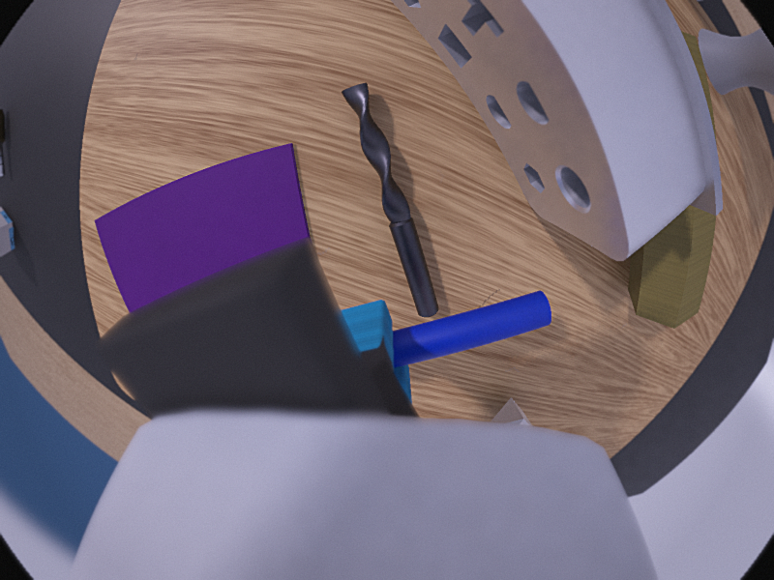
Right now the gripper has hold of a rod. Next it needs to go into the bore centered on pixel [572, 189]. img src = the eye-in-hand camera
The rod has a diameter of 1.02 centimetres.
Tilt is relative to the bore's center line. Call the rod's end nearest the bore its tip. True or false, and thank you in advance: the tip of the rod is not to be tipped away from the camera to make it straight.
True

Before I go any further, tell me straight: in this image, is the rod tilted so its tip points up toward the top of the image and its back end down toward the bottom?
No

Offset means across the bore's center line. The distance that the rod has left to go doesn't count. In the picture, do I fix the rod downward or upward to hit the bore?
Fix it upward in the picture.

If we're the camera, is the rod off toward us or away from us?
away from us
